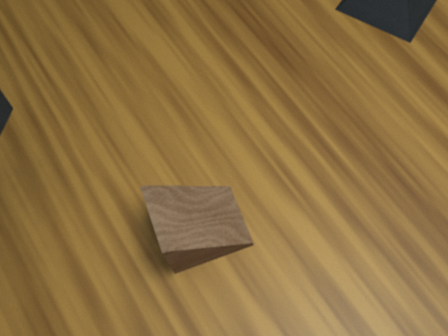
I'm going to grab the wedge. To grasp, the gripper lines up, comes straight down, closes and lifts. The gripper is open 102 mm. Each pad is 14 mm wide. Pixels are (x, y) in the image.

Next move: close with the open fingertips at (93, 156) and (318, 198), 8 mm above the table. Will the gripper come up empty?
Yes
